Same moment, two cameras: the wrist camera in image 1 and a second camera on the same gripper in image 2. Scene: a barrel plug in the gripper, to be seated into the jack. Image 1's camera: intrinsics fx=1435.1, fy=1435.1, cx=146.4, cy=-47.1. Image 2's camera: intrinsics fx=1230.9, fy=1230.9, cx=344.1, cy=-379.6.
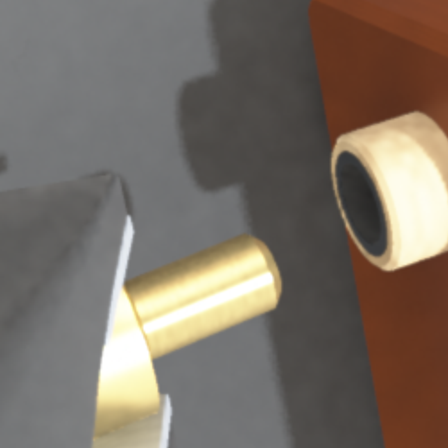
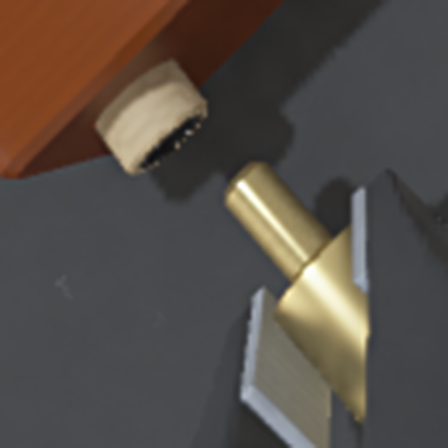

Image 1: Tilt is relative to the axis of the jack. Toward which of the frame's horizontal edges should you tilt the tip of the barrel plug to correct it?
Toward the bottom edge
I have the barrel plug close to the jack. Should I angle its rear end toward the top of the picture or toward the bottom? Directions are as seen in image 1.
Top
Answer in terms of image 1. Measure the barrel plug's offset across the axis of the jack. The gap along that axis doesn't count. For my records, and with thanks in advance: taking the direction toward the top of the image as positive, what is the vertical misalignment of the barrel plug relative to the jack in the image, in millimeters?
-2.1 mm
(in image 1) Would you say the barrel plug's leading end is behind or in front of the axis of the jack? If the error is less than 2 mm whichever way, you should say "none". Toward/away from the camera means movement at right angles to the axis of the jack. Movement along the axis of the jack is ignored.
behind
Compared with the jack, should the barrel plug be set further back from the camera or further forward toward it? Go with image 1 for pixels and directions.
Further forward
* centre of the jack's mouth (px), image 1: (361,203)
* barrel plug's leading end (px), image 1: (269,266)
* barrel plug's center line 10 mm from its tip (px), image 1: (137,320)
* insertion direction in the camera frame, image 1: [0.93, -0.25, 0.27]
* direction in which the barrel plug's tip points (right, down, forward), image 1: [0.92, -0.31, 0.25]
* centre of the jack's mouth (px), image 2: (170,141)
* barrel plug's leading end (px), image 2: (240,176)
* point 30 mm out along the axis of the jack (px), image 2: (370,411)
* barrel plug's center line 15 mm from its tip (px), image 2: (347,300)
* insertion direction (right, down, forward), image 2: [-0.66, -0.65, 0.39]
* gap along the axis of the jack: 7.0 mm
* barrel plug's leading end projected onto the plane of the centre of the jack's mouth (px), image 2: (196,119)
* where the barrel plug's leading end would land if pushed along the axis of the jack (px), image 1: (359,236)
